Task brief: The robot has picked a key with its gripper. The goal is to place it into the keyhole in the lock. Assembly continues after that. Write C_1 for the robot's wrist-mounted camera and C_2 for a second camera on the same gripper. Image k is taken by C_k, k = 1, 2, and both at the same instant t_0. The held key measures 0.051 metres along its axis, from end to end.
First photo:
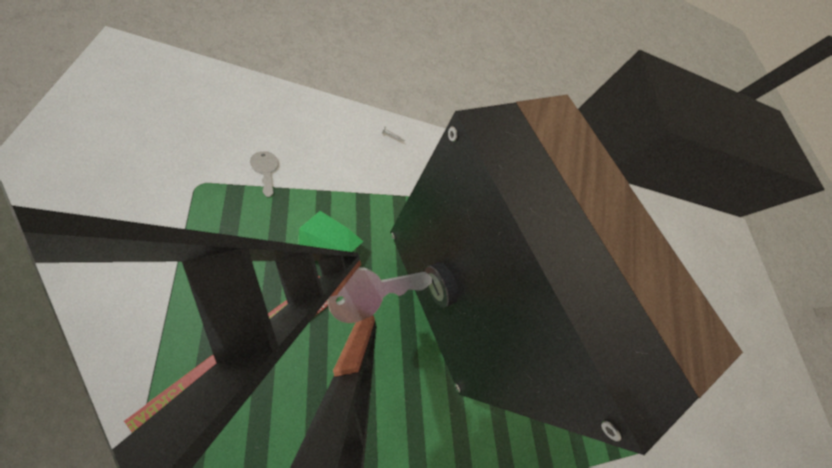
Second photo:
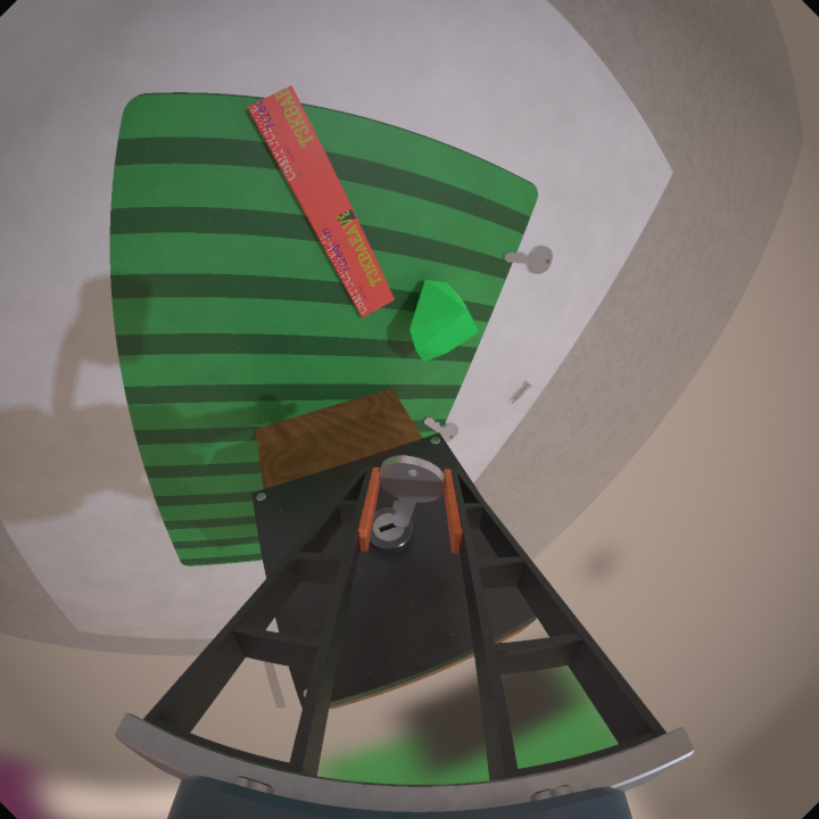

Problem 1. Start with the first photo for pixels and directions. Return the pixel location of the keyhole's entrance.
(435, 287)
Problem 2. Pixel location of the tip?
(430, 279)
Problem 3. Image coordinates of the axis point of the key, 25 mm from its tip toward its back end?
(384, 289)
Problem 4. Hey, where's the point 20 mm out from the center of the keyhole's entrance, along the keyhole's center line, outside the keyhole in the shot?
(399, 302)
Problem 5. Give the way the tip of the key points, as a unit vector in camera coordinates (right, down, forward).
[0.88, -0.11, 0.46]
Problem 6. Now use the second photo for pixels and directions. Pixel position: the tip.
(398, 524)
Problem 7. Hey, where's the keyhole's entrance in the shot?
(388, 526)
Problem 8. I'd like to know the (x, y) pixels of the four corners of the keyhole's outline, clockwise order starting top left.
(378, 527), (397, 521), (399, 525), (380, 532)
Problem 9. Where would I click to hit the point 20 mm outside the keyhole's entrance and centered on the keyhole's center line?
(385, 504)
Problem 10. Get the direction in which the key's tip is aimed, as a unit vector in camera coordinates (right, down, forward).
[-0.15, 0.68, 0.71]
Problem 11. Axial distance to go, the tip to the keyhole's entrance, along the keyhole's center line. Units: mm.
0.9 mm
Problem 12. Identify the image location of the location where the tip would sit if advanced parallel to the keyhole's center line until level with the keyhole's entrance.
(398, 525)
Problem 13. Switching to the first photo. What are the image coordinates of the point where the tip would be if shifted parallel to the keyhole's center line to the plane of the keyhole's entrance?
(432, 278)
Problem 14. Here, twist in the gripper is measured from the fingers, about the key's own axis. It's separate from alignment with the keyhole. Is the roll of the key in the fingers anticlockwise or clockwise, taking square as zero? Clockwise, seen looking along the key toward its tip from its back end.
clockwise
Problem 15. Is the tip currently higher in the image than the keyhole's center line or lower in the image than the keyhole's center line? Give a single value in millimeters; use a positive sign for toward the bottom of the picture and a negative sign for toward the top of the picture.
-4.3
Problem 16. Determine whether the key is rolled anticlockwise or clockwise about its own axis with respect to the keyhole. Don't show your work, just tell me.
clockwise
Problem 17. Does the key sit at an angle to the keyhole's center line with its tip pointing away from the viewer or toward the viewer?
away
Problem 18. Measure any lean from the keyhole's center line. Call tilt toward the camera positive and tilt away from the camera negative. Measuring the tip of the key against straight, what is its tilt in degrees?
-7°
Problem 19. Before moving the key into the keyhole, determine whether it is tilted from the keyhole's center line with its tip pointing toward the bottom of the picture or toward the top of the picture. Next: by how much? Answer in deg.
9° down
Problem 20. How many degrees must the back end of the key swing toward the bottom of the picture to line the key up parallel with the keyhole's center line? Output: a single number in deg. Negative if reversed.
9
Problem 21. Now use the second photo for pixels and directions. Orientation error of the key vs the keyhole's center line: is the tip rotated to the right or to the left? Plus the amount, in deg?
10° left
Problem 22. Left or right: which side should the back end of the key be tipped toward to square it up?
Left
